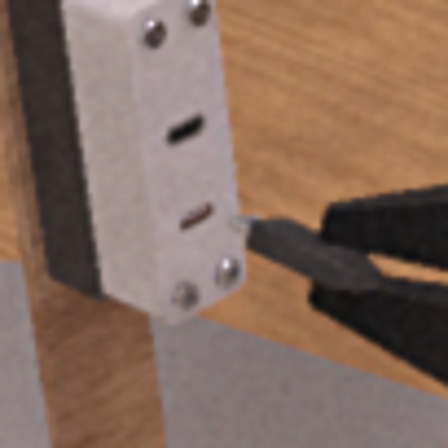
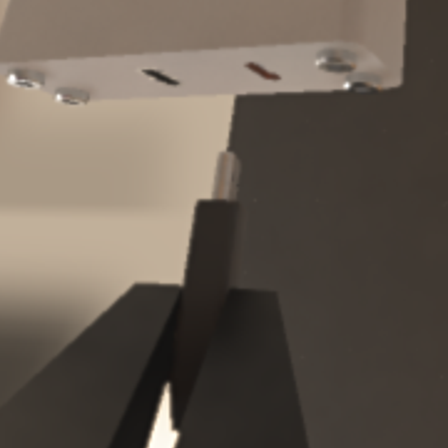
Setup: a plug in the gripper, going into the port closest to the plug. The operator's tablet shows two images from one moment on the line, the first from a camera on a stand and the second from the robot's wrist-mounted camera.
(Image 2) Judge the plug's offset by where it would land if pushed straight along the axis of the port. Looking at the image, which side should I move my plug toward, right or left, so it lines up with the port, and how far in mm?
Right, 3 mm

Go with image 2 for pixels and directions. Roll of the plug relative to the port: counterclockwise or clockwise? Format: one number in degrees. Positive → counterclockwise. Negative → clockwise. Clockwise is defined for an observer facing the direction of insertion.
-21

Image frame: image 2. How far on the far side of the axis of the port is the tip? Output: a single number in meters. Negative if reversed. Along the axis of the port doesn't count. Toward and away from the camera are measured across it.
0.002

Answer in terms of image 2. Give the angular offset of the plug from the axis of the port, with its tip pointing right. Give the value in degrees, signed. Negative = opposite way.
-1
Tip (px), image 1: (241, 221)
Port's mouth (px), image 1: (196, 216)
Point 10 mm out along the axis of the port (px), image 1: (230, 232)
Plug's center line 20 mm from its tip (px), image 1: (313, 254)
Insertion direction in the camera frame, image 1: [-0.73, -0.28, 0.62]
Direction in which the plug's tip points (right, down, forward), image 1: [-0.73, -0.30, 0.61]
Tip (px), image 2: (229, 156)
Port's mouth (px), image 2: (263, 71)
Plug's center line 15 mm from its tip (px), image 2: (214, 264)
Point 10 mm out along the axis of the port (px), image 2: (253, 134)
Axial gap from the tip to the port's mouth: 0.013 m
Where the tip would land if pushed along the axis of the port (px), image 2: (243, 72)
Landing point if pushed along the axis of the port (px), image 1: (195, 200)
